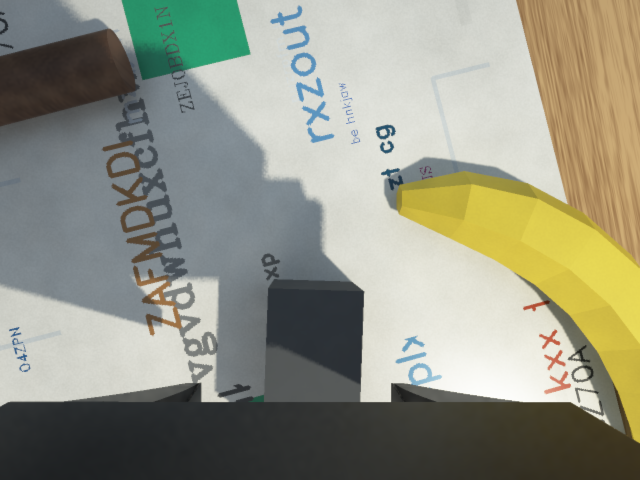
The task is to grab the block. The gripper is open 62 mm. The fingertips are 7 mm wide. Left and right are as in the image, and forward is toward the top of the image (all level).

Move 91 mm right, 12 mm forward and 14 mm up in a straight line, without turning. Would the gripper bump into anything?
No
